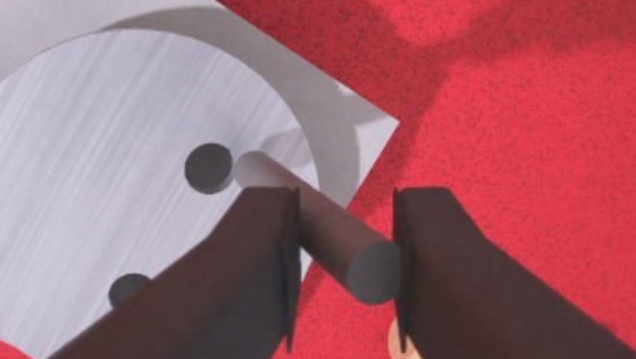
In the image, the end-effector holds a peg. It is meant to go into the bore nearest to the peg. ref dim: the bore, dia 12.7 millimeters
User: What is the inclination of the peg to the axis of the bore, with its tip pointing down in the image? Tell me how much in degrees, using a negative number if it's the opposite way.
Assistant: 4
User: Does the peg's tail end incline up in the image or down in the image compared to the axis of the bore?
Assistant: Up
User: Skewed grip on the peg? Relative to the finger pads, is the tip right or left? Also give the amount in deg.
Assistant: Left, 23°
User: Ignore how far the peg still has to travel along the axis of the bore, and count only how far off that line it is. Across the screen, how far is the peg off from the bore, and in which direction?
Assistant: 8.6 mm to the right
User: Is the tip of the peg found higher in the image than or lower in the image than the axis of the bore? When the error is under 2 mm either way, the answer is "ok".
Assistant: ok
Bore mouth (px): (210, 168)
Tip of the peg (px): (254, 171)
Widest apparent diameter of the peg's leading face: 43 px
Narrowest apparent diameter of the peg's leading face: 40 px
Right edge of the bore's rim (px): (236, 166)
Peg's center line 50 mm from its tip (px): (335, 239)
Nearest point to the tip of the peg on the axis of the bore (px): (217, 179)
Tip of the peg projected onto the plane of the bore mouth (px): (245, 161)
